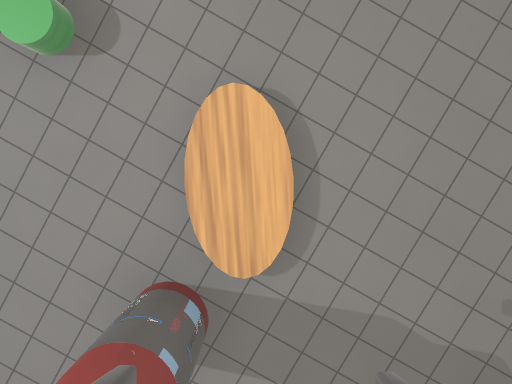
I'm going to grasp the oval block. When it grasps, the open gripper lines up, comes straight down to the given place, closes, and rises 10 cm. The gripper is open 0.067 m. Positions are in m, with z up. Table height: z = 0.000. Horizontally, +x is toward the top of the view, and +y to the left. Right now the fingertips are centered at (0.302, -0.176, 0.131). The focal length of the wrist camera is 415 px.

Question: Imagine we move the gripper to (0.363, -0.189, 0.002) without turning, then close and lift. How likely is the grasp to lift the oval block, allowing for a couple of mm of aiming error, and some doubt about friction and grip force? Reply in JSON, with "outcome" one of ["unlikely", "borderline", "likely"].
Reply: {"outcome": "unlikely"}

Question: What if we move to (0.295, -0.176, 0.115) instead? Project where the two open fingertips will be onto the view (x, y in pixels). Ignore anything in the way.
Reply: (152, 372) and (361, 377)

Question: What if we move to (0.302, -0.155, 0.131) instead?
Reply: (61, 375) and (298, 381)

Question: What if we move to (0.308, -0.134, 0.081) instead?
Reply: (70, 295) and (235, 299)

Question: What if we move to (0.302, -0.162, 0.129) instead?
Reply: (89, 371) and (321, 377)

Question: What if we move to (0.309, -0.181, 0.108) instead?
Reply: (171, 320) and (371, 325)

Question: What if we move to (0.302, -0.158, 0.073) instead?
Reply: (135, 304) and (294, 307)

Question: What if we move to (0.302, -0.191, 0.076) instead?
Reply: (214, 307) and (377, 311)

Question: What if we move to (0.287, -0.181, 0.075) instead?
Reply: (190, 340) and (350, 344)
